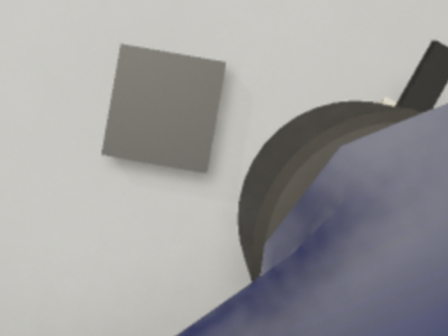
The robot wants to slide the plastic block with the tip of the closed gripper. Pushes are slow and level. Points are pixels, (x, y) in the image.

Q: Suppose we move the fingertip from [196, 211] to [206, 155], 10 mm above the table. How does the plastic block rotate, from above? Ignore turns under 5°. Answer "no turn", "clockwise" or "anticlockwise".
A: anticlockwise
